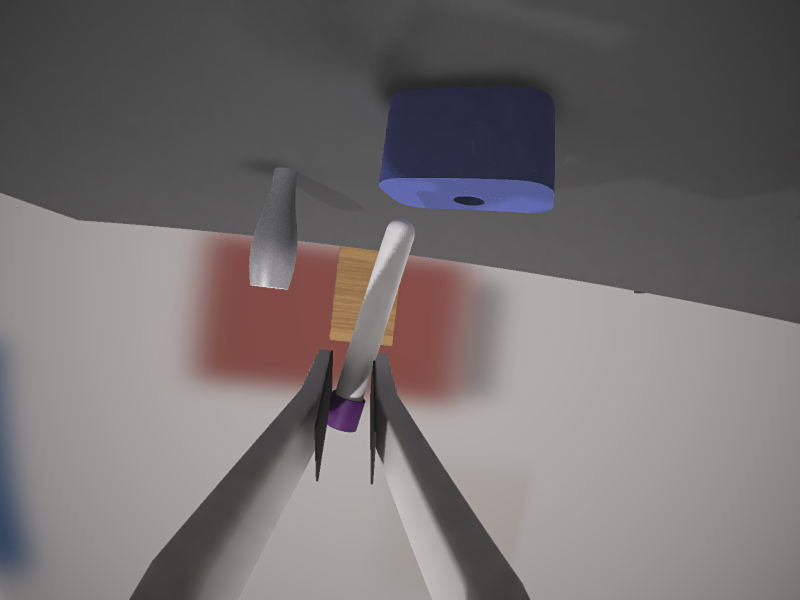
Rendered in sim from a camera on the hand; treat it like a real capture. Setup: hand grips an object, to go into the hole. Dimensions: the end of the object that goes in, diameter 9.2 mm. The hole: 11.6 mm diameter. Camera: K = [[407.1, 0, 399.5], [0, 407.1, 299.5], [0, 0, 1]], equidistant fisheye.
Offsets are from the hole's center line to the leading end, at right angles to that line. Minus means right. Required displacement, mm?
-21.2 mm

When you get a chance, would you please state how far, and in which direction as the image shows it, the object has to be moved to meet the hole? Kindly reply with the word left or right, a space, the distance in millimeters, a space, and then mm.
right 21.2 mm

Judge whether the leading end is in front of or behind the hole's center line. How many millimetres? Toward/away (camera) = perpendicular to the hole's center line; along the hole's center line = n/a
19.8 mm in front

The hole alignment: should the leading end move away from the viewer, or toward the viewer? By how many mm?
19.8 mm away

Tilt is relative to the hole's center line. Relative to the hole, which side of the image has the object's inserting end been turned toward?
Right

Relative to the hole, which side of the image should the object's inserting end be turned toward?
Left

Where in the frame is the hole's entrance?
[469, 201]

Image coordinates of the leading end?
[404, 219]

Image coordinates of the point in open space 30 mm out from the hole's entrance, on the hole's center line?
[461, 281]

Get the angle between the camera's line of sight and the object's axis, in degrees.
78

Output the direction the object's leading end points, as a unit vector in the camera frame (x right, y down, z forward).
[0.30, -0.95, 0.01]

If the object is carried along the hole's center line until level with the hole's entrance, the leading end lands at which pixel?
[409, 177]

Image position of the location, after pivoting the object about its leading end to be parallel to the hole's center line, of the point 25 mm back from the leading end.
[395, 298]
